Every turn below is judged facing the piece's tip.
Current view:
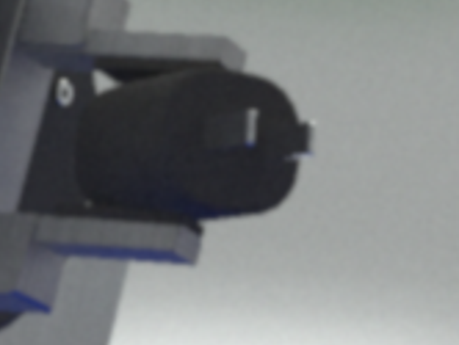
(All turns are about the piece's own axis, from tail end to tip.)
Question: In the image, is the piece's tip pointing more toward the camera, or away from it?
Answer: toward
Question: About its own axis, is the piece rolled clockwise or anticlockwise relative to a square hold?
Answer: anticlockwise
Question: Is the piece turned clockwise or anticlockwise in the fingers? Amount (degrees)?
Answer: anticlockwise, 11°
